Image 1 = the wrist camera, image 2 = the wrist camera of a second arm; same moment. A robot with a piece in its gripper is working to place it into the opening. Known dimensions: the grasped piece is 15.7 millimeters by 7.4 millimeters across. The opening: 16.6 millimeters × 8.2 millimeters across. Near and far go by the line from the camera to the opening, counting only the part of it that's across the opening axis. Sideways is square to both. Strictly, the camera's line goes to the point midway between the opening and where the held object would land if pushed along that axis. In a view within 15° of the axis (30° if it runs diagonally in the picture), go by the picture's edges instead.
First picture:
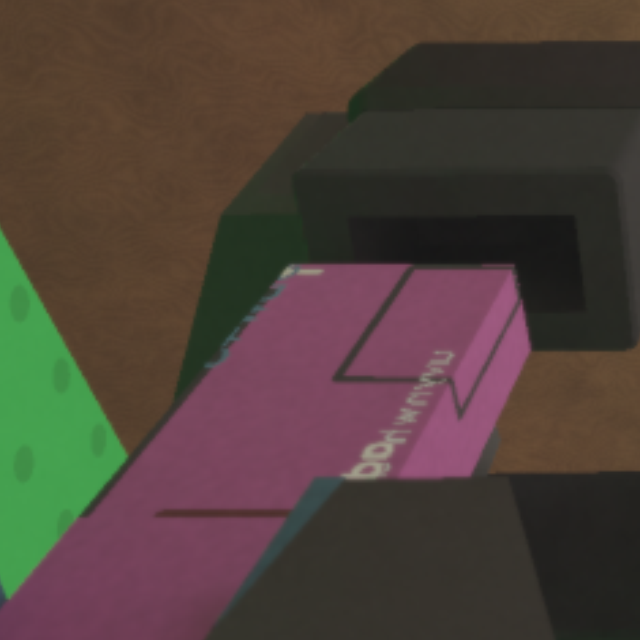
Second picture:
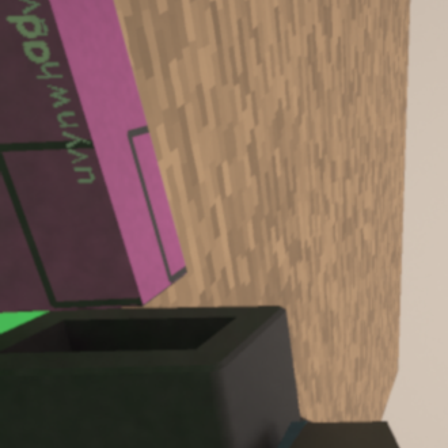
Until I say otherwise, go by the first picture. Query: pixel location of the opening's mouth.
(469, 265)
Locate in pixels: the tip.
(414, 305)
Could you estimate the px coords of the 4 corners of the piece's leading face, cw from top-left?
(292, 261), (515, 262), (531, 346), (316, 346)
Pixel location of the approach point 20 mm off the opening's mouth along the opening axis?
(364, 418)
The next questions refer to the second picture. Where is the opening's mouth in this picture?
(125, 333)
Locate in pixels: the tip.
(76, 294)
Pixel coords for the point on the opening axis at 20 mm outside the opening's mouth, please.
(75, 104)
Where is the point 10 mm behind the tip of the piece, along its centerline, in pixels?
(36, 181)
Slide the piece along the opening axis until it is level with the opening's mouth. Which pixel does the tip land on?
(86, 338)
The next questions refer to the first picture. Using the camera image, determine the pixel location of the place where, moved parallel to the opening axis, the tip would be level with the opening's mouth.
(433, 278)
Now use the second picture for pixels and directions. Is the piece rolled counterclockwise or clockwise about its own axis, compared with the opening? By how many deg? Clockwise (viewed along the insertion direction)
0°
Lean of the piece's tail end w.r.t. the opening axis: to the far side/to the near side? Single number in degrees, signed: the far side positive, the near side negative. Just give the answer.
-4
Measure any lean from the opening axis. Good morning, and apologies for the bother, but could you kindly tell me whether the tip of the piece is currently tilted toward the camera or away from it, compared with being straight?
Away
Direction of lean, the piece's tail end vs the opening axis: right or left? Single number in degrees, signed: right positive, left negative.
-5
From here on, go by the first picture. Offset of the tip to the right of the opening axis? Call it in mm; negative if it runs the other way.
-1.5
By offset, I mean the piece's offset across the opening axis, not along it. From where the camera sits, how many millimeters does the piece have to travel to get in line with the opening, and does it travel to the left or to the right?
1.5 mm, to the right
